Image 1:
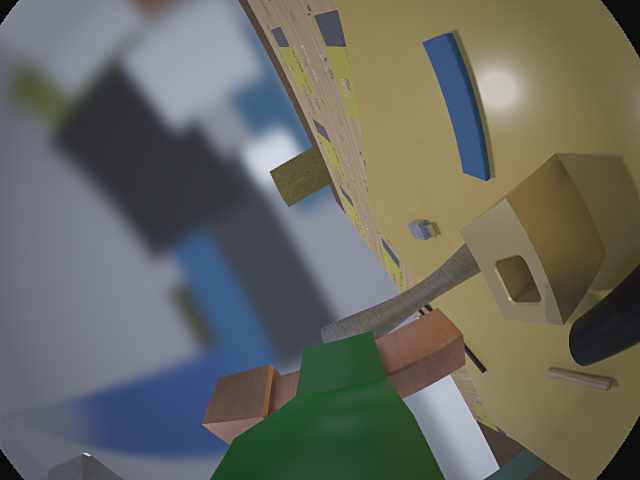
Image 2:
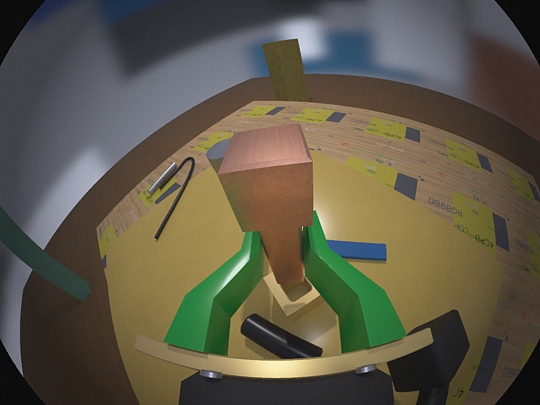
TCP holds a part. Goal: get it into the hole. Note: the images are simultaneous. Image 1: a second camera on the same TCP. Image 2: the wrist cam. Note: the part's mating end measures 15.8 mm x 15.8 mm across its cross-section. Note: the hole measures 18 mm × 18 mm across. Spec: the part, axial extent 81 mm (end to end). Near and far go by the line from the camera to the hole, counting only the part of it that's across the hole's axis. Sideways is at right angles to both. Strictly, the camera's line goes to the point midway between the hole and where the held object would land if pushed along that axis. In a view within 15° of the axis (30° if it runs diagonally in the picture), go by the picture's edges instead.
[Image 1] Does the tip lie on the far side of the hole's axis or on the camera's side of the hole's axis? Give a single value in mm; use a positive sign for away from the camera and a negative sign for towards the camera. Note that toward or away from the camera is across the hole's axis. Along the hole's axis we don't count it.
0.4

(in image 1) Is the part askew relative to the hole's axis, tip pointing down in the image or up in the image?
Down

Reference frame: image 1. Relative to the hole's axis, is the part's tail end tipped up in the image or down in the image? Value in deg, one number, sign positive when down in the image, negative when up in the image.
-4

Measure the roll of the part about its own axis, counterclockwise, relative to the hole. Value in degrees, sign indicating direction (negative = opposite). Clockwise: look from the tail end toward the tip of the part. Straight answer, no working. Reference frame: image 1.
-29

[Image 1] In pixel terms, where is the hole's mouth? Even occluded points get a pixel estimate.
(516, 282)

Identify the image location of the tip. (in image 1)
(451, 336)

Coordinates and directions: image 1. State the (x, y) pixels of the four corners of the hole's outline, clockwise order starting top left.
(492, 263), (521, 255), (542, 304), (511, 303)

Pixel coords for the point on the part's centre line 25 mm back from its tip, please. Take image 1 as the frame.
(378, 374)

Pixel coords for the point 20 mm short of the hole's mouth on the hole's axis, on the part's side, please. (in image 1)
(476, 318)

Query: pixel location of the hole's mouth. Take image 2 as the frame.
(295, 285)

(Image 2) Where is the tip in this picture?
(289, 271)

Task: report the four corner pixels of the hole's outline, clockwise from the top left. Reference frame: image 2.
(278, 283), (299, 270), (313, 288), (291, 302)

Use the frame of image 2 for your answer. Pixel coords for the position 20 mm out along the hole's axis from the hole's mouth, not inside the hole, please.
(292, 277)

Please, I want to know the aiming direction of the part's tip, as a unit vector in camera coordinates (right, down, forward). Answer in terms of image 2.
[0.16, 0.70, 0.70]

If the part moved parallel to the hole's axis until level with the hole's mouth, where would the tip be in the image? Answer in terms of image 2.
(295, 285)

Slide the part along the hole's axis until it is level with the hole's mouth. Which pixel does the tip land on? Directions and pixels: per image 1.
(515, 282)
